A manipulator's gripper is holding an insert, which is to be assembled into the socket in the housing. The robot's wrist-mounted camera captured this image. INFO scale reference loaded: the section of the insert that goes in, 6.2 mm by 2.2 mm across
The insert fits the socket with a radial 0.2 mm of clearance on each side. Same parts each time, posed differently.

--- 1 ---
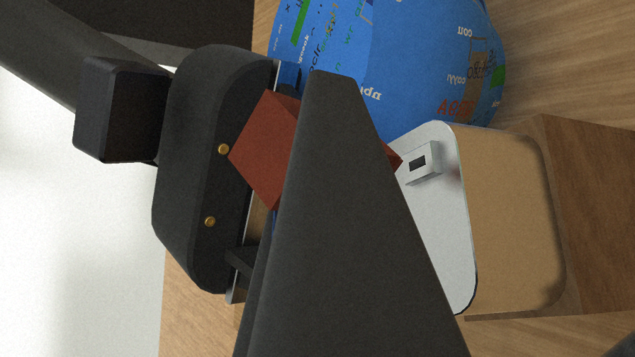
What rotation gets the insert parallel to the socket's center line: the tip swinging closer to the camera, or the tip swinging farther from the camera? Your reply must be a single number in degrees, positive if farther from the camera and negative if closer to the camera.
-22

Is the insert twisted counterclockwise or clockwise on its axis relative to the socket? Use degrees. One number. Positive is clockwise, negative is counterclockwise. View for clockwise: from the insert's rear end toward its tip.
-37
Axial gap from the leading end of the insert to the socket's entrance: 6.4 mm

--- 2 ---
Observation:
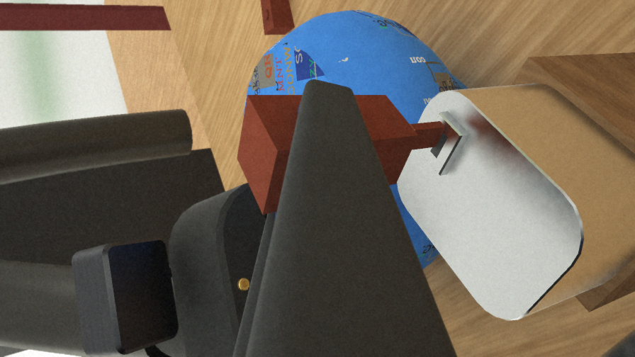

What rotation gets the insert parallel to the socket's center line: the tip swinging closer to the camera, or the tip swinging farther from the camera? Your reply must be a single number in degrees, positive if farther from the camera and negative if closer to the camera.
3

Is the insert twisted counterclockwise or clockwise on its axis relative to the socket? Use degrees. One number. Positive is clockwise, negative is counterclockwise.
0
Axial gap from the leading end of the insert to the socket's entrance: 0.3 mm

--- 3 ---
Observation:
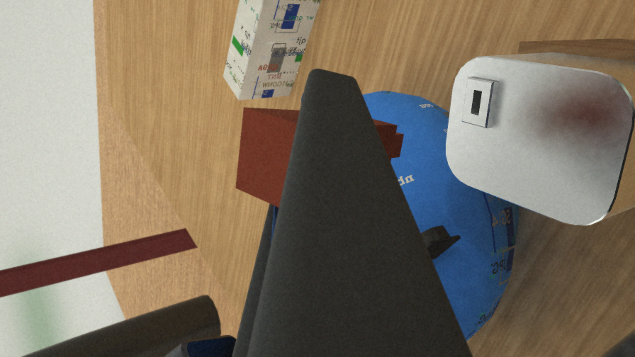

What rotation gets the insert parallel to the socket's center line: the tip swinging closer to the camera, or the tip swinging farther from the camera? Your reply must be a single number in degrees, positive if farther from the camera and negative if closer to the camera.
-15

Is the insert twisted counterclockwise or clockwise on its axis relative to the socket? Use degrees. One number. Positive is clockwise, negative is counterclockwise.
1
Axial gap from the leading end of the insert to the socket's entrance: 24.6 mm

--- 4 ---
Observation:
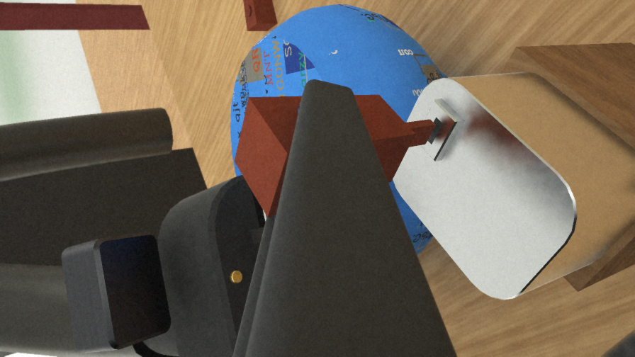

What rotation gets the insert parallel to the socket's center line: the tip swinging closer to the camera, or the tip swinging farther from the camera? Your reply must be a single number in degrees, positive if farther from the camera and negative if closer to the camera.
0

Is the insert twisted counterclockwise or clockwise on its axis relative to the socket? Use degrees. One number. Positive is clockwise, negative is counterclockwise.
0
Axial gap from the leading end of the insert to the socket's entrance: 1.9 mm

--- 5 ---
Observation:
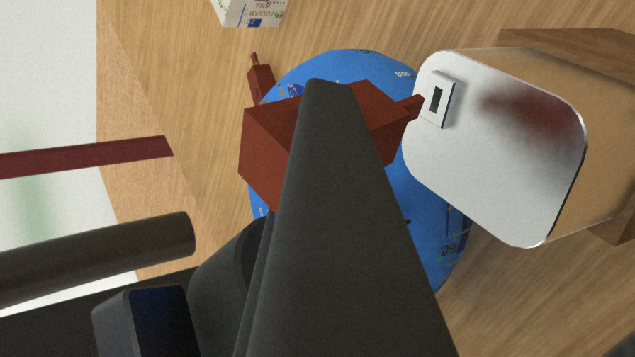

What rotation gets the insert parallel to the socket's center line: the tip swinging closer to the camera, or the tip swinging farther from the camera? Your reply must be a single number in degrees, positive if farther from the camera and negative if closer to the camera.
-4

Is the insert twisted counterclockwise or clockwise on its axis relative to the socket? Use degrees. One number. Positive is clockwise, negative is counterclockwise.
13
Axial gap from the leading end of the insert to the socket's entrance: 8.2 mm

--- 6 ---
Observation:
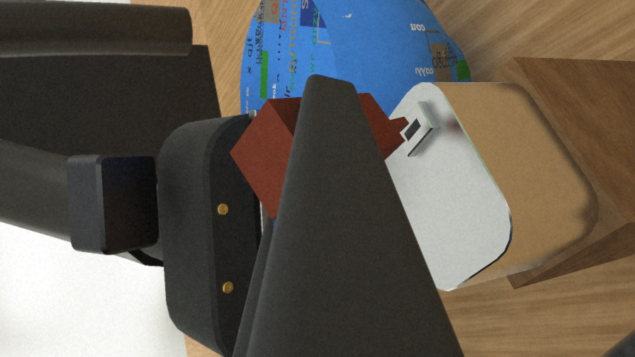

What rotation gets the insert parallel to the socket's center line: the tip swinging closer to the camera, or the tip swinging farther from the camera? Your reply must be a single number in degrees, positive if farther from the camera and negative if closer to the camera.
-19

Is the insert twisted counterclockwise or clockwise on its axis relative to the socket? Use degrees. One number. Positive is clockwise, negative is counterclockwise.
1
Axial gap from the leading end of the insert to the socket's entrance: 5.2 mm

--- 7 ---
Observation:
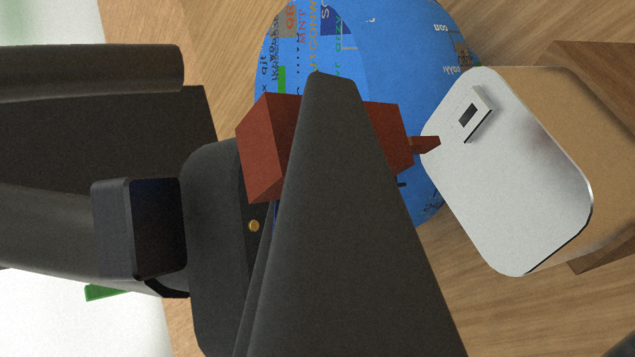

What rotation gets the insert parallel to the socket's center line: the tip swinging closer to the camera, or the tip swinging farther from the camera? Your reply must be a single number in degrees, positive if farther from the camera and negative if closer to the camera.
1

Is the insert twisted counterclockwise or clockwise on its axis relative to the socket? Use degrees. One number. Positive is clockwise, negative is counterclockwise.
19
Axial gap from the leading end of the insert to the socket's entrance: 15.8 mm

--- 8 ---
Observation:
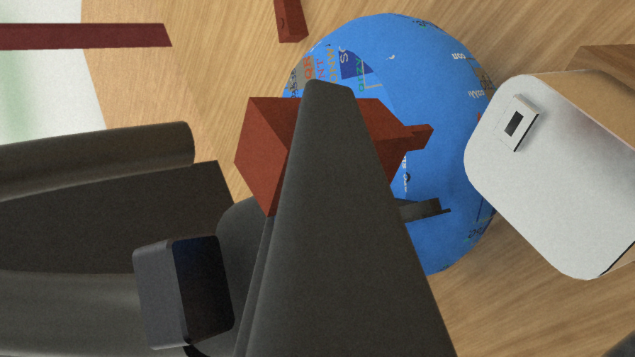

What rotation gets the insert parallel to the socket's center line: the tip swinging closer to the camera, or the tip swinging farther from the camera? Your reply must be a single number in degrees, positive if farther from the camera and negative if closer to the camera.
-1

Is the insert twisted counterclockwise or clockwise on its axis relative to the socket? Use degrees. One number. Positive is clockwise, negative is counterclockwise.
0
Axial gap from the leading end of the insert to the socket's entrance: 26.3 mm
